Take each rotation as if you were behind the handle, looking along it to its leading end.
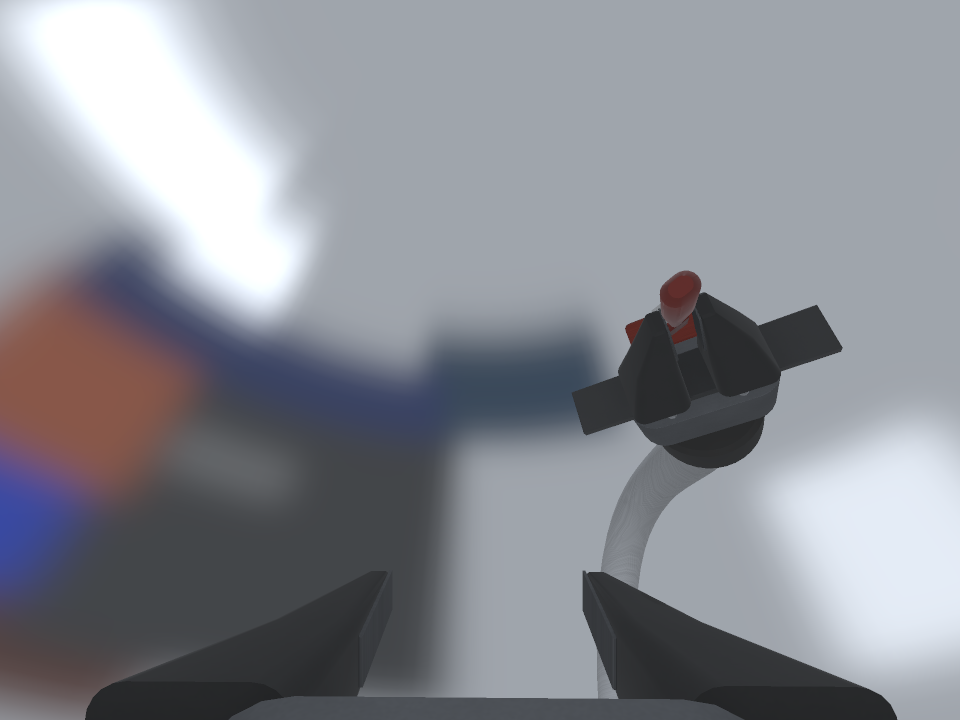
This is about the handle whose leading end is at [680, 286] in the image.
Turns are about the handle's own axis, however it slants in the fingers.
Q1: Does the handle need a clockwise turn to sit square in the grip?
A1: No
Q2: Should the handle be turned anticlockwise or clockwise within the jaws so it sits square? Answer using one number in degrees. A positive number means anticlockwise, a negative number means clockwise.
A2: 18
